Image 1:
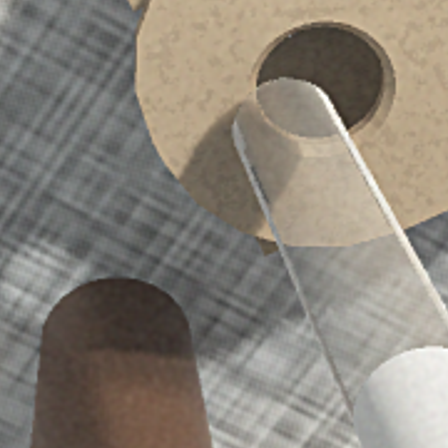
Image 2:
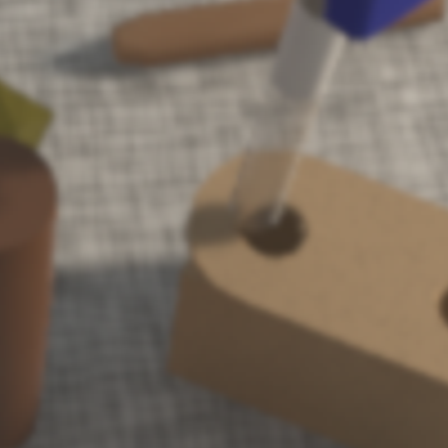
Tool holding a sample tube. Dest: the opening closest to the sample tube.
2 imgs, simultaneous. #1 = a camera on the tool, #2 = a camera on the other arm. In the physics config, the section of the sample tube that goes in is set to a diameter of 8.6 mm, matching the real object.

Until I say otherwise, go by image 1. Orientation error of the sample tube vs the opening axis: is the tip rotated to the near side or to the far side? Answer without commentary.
near side
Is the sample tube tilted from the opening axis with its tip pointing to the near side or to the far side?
near side
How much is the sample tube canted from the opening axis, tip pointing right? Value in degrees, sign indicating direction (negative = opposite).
-5
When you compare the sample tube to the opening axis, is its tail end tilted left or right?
right
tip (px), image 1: [281, 121]
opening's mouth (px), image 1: [321, 90]
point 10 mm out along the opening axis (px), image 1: [338, 144]
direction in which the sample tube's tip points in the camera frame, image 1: [-0.18, -0.42, 0.89]
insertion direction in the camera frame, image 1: [-0.08, -0.42, 0.91]
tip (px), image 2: [253, 211]
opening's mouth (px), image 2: [272, 228]
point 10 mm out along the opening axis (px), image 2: [279, 194]
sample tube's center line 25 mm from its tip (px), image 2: [280, 132]
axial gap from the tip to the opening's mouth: 2.4 mm
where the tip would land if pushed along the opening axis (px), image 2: [251, 219]
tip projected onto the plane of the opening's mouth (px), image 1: [278, 108]
